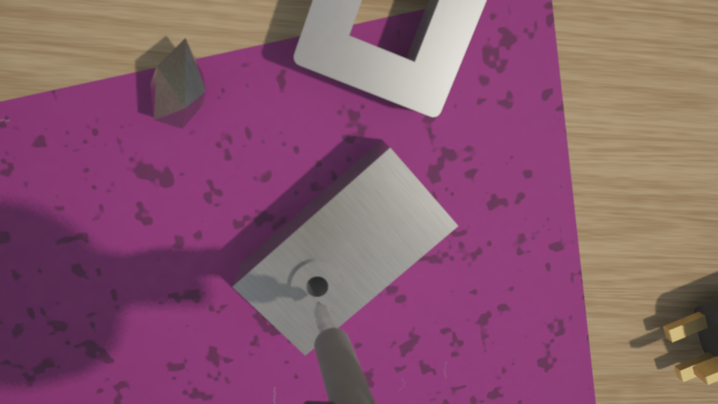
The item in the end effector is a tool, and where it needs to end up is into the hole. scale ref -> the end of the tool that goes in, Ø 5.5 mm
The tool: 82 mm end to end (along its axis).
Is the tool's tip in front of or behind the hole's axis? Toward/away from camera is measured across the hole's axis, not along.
behind
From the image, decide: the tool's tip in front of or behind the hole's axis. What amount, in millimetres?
behind, 3 mm
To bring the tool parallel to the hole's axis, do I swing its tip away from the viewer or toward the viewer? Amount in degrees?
0°
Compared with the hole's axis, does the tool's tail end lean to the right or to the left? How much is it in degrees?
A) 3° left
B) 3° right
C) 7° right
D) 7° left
C
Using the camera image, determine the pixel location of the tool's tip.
(317, 302)
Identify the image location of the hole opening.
(317, 286)
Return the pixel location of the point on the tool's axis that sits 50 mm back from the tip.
(343, 379)
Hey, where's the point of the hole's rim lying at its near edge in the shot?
(316, 276)
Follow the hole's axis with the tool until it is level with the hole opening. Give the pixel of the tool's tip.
(317, 294)
